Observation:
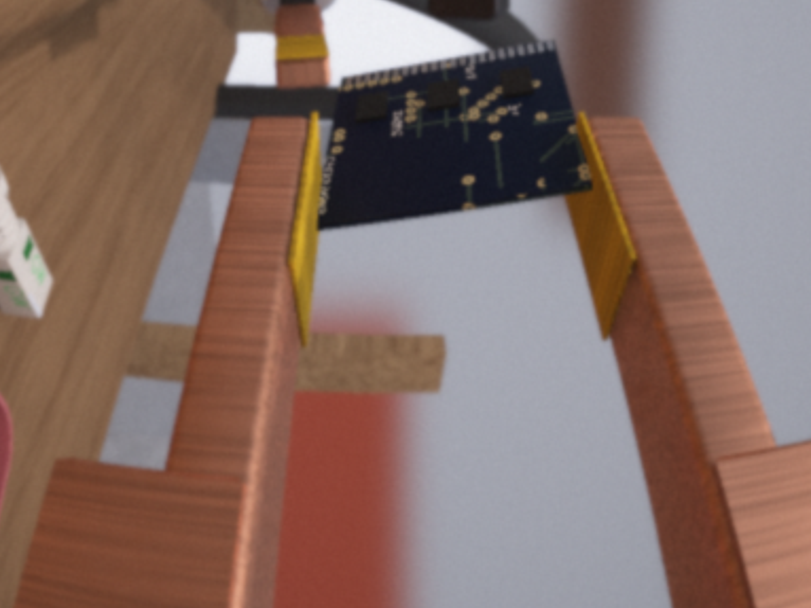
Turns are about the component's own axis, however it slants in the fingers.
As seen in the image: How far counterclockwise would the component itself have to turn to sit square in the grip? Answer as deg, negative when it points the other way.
-13.6

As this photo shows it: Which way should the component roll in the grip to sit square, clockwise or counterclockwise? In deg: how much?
13.6° clockwise

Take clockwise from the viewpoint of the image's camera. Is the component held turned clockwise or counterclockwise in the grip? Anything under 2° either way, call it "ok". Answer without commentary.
counterclockwise

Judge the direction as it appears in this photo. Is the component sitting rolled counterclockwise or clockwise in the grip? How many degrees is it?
13.6° counterclockwise
